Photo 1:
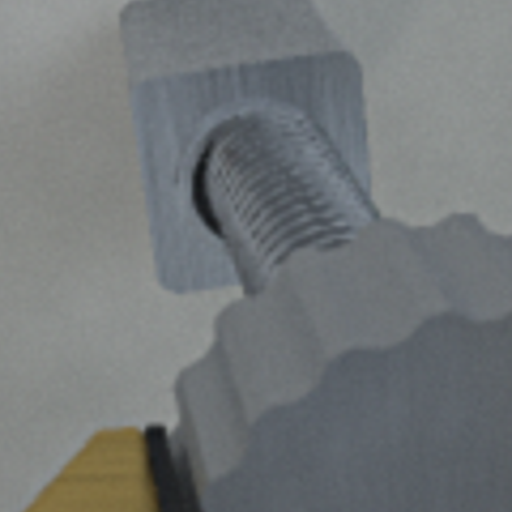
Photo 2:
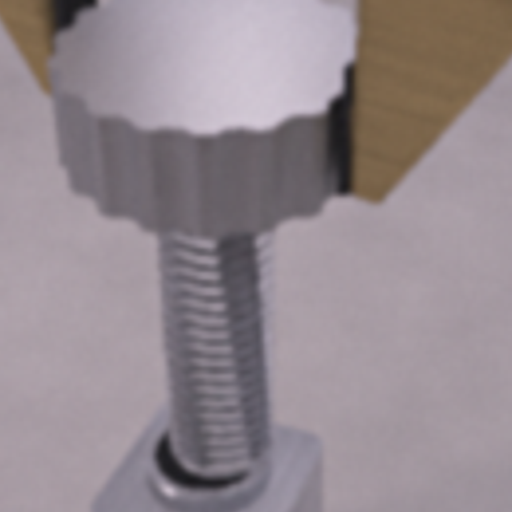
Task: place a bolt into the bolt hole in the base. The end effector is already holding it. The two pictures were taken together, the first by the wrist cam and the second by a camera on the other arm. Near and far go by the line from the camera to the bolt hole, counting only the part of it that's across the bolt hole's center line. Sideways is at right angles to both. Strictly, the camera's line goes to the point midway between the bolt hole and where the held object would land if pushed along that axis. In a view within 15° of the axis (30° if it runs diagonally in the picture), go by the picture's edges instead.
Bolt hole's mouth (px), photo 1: [258, 185]
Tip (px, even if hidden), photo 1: [269, 168]
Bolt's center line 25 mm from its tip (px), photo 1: [307, 244]
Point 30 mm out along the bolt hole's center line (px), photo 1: [291, 273]
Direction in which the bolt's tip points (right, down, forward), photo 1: [-0.09, -0.33, 0.94]
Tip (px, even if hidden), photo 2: [221, 442]
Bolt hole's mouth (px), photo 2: [207, 452]
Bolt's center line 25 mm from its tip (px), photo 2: [218, 344]
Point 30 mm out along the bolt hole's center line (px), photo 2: [198, 326]
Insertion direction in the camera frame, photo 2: [0.06, 0.83, 0.55]
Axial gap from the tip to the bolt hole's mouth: 0.7 mm
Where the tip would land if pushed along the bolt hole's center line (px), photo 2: [221, 445]
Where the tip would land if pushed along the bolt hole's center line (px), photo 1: [268, 166]
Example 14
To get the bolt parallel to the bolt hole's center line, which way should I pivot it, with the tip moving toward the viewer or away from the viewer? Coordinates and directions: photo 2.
Toward
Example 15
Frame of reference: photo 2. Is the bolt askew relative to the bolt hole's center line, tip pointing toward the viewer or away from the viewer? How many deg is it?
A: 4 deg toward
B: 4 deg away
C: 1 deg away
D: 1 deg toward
B
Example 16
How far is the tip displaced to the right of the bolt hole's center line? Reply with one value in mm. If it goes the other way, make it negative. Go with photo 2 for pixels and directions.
2.9
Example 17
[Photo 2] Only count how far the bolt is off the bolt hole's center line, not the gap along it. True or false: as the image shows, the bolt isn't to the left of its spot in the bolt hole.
True
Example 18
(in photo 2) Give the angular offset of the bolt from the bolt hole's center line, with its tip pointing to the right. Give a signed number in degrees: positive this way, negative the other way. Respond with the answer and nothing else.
-1
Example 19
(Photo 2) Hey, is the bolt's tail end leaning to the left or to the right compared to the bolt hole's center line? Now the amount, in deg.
1 deg right
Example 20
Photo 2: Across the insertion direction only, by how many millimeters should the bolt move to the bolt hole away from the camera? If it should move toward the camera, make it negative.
-1.6 mm
